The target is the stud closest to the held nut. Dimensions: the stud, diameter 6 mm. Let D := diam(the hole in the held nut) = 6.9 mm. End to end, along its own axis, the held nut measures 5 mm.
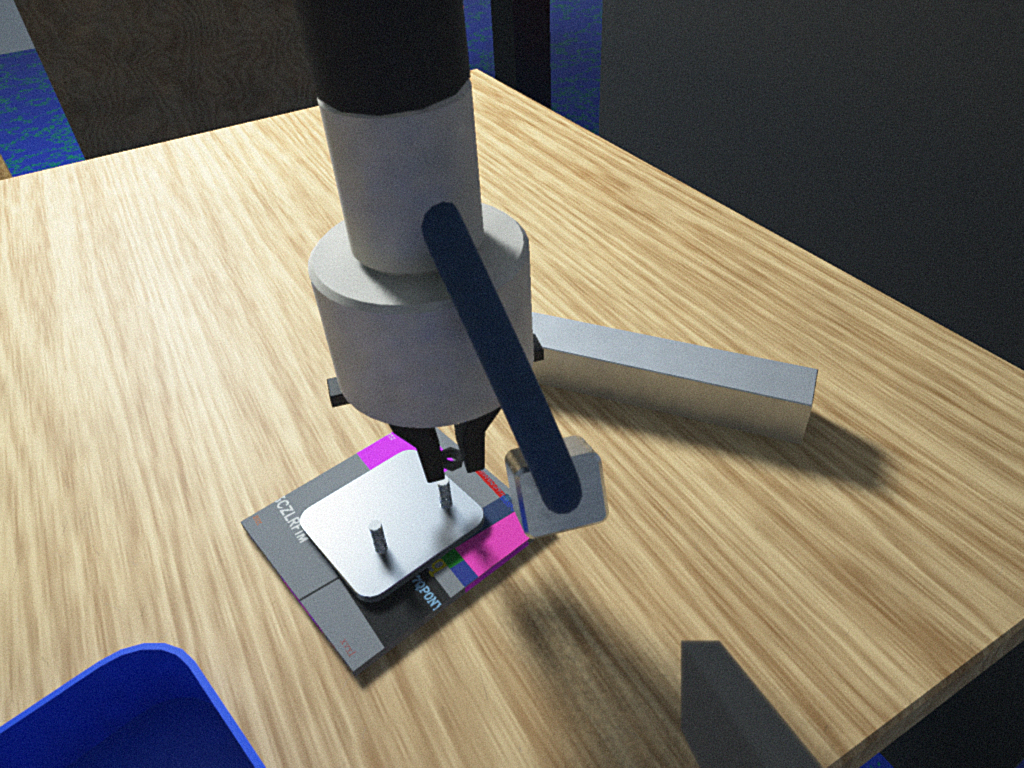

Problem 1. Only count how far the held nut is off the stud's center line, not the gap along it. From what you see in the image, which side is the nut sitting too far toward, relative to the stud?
The right

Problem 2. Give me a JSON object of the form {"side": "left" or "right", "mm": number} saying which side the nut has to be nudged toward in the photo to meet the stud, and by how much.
{"side": "left", "mm": 5}

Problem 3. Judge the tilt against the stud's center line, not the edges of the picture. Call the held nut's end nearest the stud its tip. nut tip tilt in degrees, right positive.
-13
